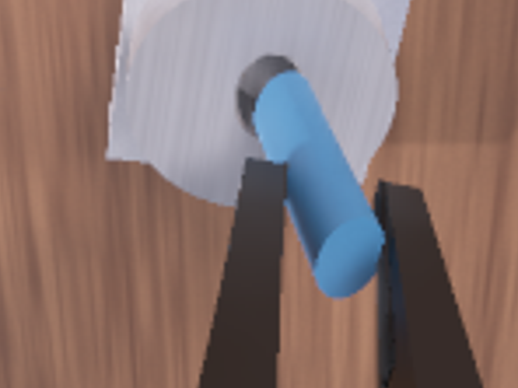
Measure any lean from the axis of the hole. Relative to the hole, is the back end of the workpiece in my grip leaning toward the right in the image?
Yes
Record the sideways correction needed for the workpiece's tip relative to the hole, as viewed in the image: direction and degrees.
Right, 10°
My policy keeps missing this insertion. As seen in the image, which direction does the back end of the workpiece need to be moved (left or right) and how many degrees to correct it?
Left, 10 degrees
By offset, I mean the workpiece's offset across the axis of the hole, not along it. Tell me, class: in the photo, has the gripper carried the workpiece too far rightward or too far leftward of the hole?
It has carried it too far rightward.
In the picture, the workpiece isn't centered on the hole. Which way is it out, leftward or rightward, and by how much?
Rightward, 1.8 mm
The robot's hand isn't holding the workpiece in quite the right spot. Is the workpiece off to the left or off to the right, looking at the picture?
It's off to the right.
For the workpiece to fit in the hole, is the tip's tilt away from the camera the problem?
No
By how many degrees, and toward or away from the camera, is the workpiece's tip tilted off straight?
3 degrees, toward the camera.
